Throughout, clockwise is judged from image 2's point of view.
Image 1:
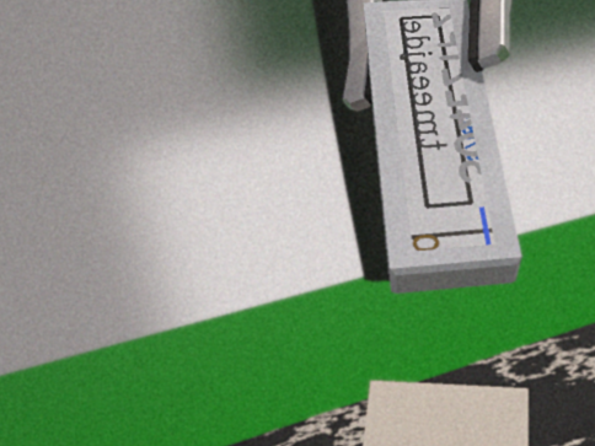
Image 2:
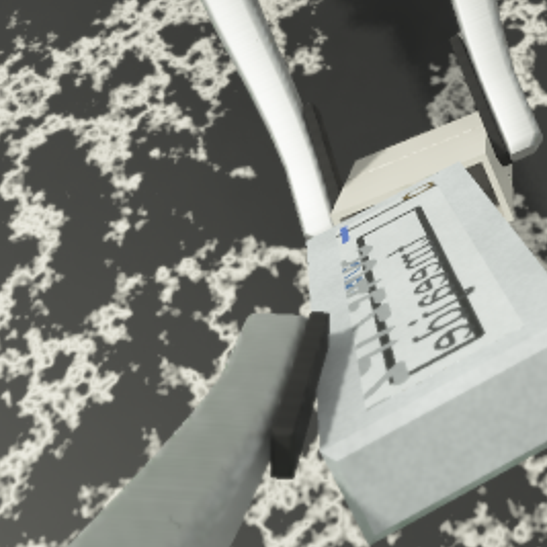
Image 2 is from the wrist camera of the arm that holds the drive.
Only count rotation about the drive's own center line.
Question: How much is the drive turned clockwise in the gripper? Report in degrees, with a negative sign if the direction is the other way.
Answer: -29
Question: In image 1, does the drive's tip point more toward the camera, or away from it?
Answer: Toward
